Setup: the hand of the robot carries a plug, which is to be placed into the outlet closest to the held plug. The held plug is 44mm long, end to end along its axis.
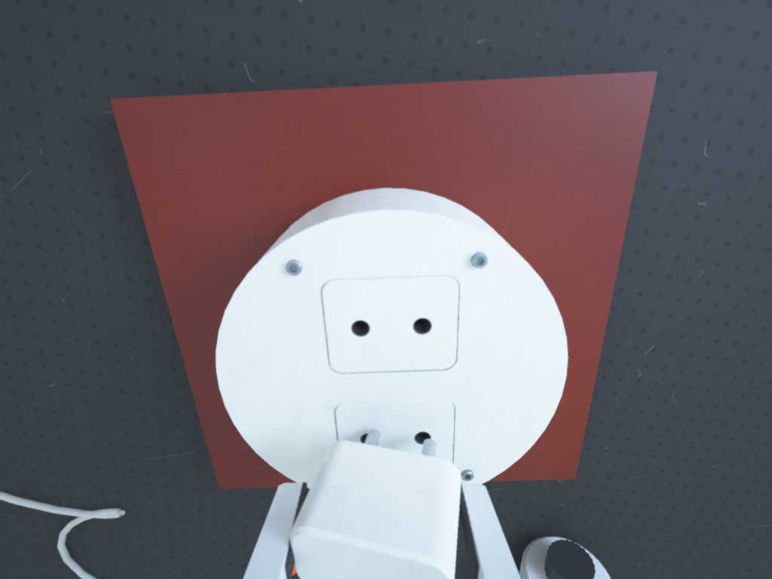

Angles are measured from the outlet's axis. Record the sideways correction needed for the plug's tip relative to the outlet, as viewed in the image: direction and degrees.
Left, 13°
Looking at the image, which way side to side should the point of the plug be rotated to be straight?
Left
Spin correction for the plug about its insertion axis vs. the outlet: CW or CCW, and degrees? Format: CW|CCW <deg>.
CCW 2
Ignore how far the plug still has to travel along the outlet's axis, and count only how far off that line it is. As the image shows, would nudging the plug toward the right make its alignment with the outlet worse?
Yes
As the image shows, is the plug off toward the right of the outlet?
Yes
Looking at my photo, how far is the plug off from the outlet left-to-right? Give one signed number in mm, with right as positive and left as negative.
+2.3 mm
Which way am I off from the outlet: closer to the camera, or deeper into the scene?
Closer to the camera.
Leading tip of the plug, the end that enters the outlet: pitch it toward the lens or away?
Away
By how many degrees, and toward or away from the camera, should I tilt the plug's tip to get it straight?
2 degrees, away from the camera.
